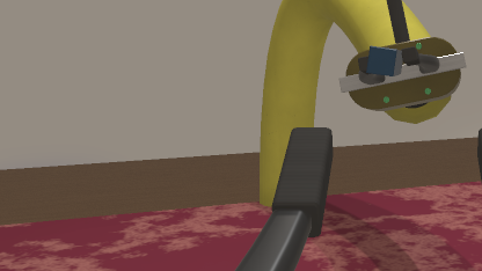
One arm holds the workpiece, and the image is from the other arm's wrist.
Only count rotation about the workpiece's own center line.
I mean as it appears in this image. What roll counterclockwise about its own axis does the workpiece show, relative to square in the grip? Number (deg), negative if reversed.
-20
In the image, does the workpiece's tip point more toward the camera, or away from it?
Toward
